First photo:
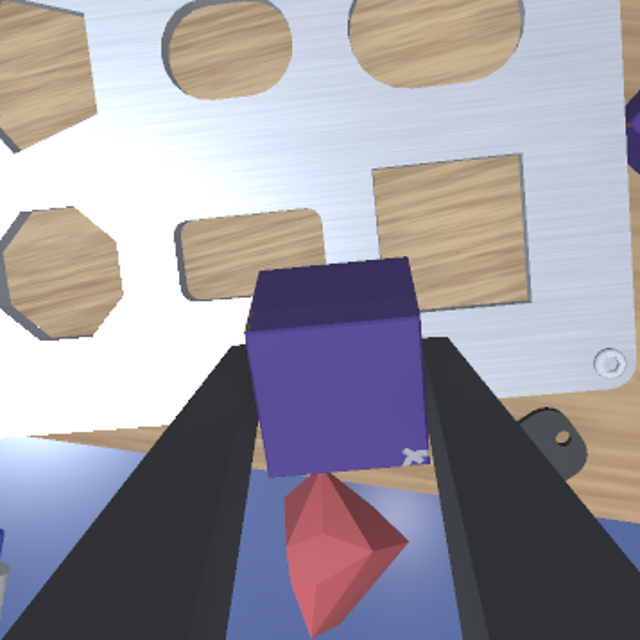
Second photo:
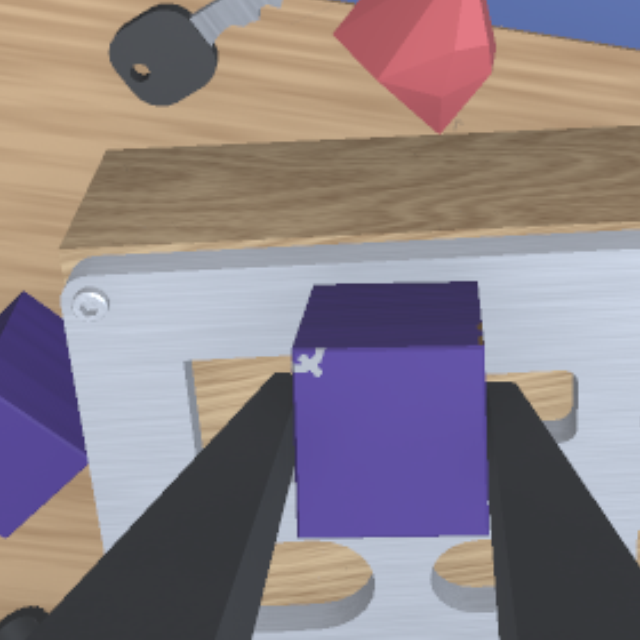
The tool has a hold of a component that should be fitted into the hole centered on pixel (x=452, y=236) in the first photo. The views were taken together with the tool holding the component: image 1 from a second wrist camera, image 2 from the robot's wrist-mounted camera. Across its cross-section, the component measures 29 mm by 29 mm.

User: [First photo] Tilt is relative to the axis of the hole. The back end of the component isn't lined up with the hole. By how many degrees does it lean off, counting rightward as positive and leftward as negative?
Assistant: +4°
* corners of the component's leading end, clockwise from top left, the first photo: (261, 271), (405, 257), (414, 384), (281, 396)
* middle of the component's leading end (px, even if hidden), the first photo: (340, 330)
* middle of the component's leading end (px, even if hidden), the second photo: (397, 362)
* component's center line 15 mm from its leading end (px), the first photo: (340, 364)
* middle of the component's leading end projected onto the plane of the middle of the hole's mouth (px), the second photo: (397, 343)
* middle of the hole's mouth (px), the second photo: (272, 422)

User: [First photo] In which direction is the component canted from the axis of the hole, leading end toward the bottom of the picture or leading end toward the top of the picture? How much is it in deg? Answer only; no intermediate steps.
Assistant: up, 17°

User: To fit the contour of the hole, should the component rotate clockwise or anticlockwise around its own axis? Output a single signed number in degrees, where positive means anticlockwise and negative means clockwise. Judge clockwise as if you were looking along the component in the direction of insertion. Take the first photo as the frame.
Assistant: 0
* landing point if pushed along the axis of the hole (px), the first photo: (342, 326)
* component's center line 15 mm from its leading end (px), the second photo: (394, 401)
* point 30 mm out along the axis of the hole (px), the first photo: (462, 239)
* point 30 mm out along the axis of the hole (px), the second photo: (254, 562)
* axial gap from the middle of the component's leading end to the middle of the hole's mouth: 5.1 mm

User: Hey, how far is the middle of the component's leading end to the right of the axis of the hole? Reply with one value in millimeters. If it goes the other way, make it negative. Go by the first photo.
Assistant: -22.3

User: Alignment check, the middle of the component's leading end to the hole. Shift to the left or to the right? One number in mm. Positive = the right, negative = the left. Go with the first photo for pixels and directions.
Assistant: 22.3

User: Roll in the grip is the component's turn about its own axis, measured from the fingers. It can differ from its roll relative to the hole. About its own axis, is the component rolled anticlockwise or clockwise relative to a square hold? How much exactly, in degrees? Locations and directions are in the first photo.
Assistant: anticlockwise, 3°
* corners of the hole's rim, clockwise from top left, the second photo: (183, 360), (348, 352), (357, 480), (200, 488)

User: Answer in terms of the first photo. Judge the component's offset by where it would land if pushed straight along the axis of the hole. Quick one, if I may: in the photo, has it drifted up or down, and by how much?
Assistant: Down, 18.7 mm

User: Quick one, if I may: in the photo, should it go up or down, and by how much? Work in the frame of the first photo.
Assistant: Up, 18.7 mm
